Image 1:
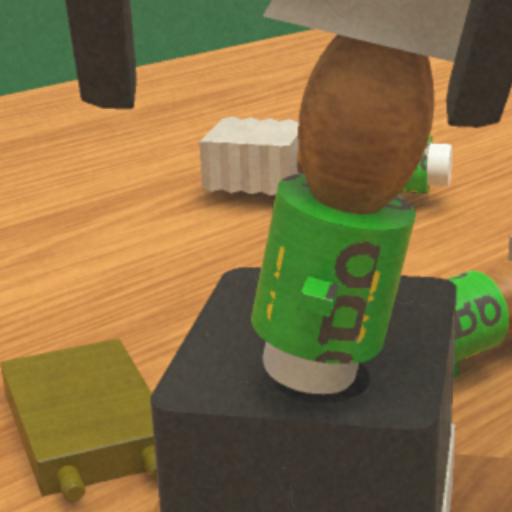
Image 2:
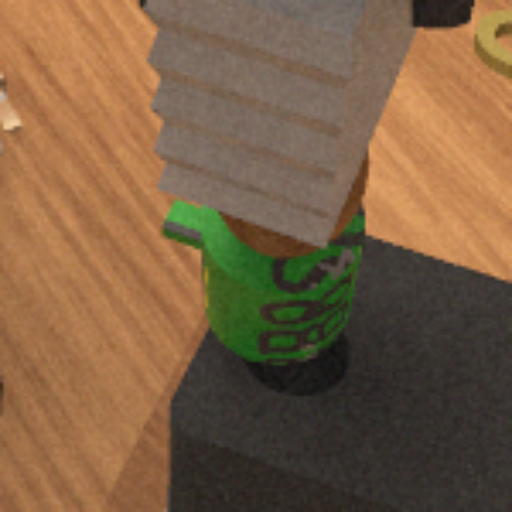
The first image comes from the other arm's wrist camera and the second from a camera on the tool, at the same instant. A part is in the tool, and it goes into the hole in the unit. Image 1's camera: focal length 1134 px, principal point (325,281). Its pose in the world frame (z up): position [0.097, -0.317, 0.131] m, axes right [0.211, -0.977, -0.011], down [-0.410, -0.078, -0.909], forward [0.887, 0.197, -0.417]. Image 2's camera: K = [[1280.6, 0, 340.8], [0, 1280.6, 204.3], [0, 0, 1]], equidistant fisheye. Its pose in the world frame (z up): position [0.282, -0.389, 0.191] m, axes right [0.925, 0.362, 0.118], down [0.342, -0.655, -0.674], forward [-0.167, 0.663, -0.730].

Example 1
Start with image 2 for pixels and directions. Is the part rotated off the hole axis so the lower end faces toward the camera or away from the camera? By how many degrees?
Away, 12.3°

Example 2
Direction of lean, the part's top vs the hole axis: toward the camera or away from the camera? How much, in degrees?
Toward, 12.3°

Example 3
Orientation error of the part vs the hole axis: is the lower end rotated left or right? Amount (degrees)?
Right, 0.9°

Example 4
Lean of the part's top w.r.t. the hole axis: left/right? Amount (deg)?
Left, 0.9°

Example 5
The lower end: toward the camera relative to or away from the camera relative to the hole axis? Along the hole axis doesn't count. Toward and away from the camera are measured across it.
Away

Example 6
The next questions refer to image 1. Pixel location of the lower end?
(308,370)

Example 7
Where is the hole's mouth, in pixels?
(322,378)

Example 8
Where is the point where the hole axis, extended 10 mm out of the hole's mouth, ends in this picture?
(321,322)

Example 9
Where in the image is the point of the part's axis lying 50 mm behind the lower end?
(378,60)

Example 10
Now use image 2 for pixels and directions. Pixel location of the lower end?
(274,318)

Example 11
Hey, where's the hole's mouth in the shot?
(297,351)

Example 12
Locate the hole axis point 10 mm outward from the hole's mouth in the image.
(303,309)

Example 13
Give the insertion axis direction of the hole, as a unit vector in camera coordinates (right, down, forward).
[-0.12, 0.67, 0.73]

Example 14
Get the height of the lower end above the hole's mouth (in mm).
4 mm

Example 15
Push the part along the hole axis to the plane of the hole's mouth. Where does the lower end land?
(272,334)

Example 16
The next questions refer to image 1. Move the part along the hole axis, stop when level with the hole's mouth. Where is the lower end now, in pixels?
(308,390)

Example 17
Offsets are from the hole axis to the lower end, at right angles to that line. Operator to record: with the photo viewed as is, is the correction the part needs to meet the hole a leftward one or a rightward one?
Rightward

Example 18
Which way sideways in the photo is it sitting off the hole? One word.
left
